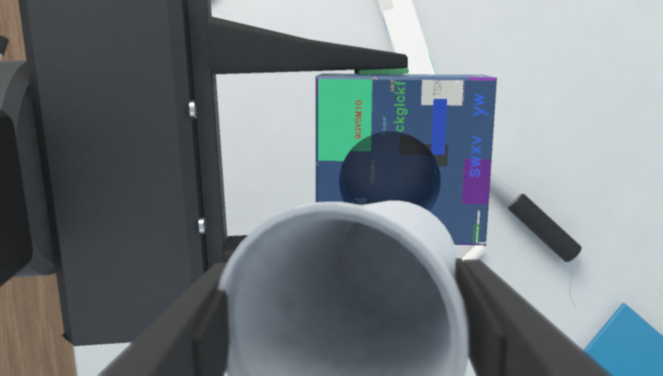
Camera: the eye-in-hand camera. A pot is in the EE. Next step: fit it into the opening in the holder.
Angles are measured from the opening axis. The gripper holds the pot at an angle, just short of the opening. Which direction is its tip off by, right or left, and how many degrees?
Right, 13 degrees
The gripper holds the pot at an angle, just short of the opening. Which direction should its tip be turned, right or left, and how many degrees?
Left, 13 degrees
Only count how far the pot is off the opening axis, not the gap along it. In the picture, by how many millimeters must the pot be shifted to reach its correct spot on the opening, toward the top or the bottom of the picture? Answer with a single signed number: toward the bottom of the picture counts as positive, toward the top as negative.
-7.7 mm
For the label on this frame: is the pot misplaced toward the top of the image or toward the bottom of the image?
Bottom
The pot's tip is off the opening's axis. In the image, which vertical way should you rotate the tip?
Up
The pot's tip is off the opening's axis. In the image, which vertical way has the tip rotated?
Down
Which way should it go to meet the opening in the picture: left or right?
Left
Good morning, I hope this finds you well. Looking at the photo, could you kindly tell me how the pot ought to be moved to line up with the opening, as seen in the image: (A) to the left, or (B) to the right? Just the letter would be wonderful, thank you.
A
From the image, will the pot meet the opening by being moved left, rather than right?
Yes
